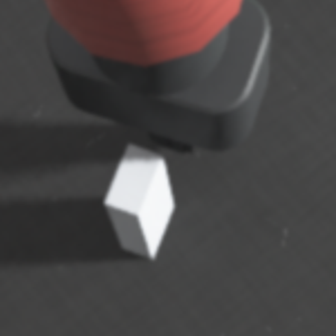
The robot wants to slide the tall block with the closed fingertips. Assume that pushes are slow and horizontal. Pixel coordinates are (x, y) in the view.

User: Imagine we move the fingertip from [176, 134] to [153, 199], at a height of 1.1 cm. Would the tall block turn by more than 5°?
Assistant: No.

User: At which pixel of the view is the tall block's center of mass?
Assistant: [141, 204]
